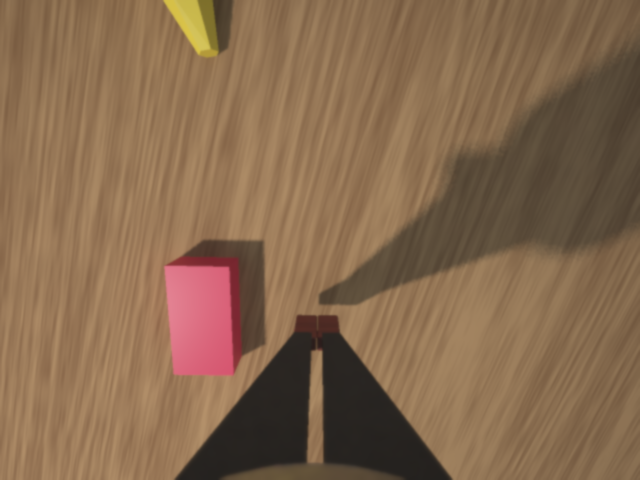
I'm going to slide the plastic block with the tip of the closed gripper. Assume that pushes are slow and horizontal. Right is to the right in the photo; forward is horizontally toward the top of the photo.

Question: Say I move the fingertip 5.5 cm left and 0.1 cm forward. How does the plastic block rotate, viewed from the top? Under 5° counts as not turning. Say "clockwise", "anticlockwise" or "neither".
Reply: neither

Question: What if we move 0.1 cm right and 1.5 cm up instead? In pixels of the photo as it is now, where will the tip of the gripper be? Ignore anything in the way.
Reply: (319, 334)

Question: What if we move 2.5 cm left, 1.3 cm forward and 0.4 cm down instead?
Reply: (271, 295)
